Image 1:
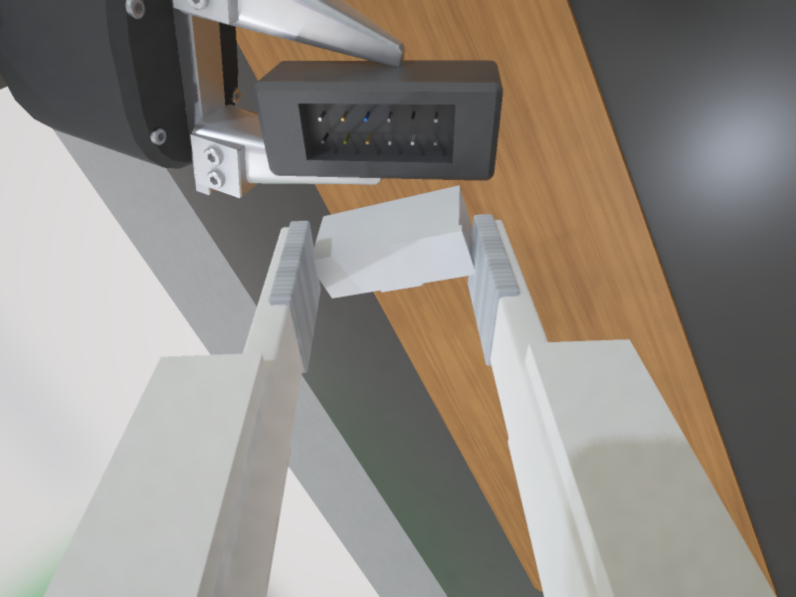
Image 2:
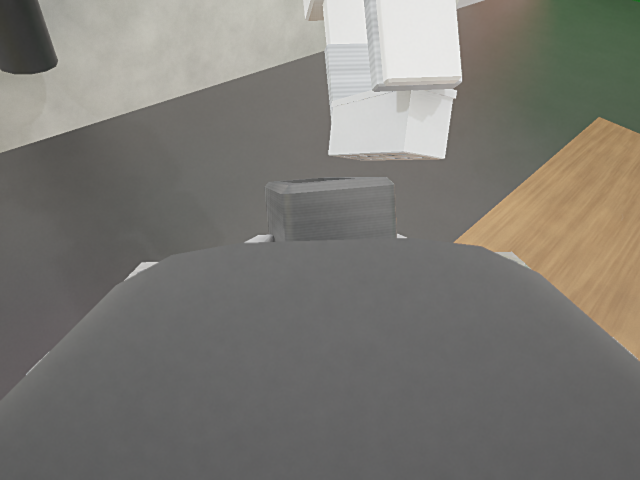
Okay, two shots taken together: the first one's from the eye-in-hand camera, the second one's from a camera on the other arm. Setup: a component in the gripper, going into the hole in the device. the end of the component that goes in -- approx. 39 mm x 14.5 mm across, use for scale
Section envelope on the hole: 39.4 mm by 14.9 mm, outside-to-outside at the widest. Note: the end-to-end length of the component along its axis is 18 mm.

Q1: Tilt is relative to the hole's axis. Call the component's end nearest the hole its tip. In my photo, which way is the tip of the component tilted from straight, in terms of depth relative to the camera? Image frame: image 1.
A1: Toward the camera

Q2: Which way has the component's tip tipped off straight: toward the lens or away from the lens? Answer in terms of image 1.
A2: Toward the lens, by 9.7°.

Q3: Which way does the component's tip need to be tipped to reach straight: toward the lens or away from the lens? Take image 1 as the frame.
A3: Away from the lens, by 9.7°.

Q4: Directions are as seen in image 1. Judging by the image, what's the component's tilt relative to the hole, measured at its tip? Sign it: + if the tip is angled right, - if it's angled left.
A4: -3.3°

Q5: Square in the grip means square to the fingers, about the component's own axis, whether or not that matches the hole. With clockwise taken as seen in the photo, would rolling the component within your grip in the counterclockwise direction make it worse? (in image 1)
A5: Yes

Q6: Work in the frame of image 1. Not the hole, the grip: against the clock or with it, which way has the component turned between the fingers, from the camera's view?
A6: against

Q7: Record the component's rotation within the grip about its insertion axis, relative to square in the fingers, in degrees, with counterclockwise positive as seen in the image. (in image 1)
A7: +18.5°

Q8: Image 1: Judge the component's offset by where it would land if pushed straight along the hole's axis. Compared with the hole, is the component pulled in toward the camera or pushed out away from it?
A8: Pushed out

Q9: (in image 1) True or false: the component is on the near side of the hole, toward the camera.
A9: False

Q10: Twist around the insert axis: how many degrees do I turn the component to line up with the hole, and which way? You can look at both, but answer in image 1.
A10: 17.2°, clockwise

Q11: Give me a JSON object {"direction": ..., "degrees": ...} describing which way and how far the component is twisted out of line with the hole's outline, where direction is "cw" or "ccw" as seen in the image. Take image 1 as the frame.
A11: {"direction": "ccw", "degrees": 17.2}

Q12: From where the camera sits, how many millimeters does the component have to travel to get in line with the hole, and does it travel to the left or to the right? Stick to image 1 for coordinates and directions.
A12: 12 mm, to the left
